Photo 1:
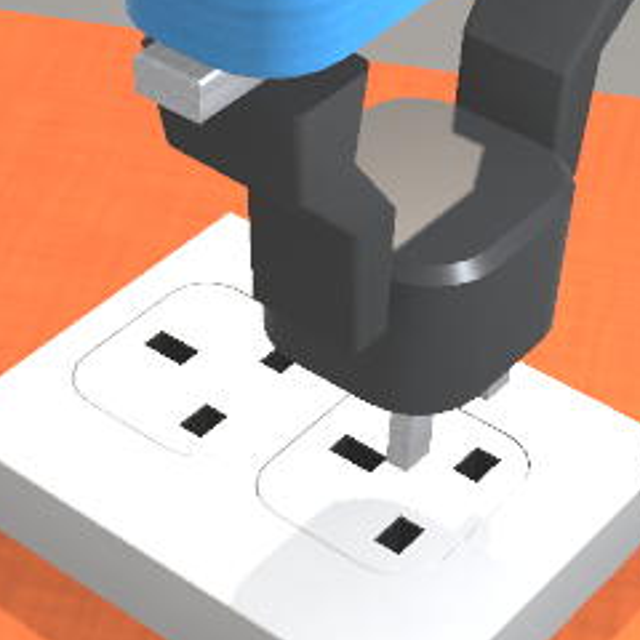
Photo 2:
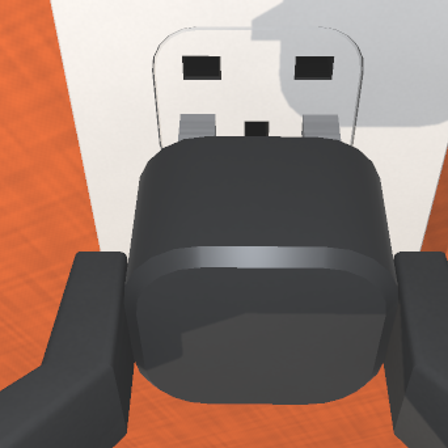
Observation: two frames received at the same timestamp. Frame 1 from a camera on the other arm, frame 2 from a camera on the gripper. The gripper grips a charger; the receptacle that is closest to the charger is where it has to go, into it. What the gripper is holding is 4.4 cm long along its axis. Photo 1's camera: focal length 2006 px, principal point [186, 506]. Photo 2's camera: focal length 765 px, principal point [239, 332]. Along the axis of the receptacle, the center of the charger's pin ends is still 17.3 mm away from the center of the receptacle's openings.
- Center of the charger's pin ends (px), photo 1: [400, 397]
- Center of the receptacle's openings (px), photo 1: [393, 473]
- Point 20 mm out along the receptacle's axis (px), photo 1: [401, 385]
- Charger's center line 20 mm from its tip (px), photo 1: [410, 302]
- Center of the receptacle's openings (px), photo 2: [257, 109]
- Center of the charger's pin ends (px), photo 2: [257, 163]
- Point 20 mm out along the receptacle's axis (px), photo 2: [258, 172]
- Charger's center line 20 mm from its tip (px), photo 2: [258, 236]
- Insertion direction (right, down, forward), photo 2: [0.00, -0.78, 0.62]
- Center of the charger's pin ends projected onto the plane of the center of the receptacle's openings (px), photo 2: [257, 109]
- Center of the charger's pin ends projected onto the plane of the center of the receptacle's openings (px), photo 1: [393, 473]
